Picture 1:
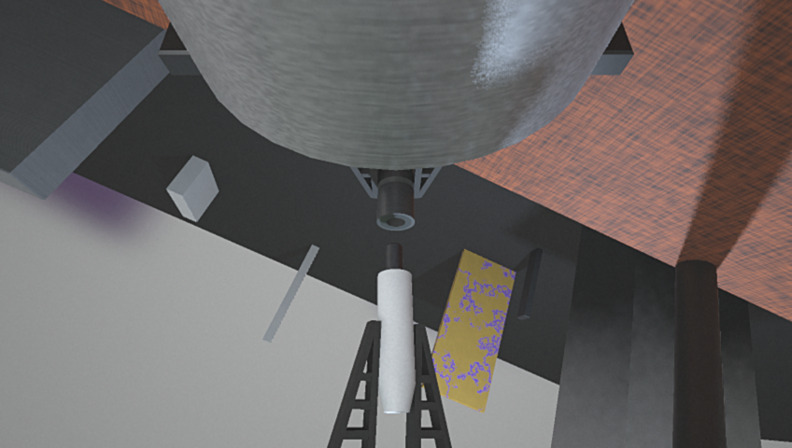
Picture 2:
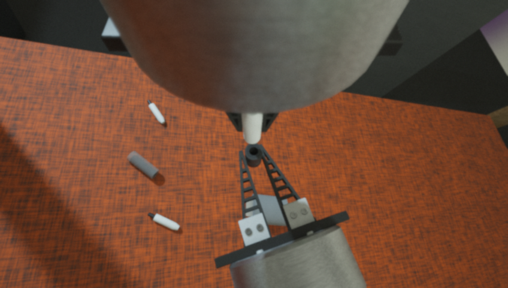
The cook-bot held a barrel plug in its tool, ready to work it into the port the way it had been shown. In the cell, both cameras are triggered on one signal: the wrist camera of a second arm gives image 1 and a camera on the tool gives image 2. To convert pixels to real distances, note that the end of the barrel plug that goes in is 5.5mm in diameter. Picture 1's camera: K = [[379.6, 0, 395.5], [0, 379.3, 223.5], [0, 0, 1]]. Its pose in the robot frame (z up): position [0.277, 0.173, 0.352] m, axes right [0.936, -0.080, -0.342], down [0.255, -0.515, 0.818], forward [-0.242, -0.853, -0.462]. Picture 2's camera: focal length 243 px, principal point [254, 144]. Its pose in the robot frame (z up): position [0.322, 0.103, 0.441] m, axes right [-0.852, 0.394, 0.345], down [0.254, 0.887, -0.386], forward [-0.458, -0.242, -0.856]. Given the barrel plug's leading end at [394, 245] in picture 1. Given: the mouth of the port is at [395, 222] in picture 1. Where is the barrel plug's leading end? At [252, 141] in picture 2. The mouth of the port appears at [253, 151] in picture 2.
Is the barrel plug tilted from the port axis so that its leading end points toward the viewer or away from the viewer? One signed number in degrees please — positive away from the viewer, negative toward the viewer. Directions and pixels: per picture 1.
2
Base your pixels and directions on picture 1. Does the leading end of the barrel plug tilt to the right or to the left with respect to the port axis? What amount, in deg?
Left, 1°
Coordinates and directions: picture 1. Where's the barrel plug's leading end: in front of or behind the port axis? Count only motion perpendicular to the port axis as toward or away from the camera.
Behind
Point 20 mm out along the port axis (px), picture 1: [395, 280]
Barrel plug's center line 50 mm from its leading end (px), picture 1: [396, 409]
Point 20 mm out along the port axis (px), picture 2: [254, 141]
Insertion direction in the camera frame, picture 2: [-0.01, 0.34, 0.94]
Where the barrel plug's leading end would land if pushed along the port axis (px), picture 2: [252, 144]
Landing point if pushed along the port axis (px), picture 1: [394, 229]
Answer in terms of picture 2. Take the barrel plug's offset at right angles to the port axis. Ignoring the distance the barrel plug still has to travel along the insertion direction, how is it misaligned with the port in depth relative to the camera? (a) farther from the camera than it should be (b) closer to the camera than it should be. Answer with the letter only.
a
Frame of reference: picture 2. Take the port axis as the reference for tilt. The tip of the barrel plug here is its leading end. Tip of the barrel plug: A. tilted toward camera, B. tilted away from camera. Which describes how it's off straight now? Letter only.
B
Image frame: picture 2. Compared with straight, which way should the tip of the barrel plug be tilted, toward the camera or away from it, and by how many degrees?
Toward the camera, 3°
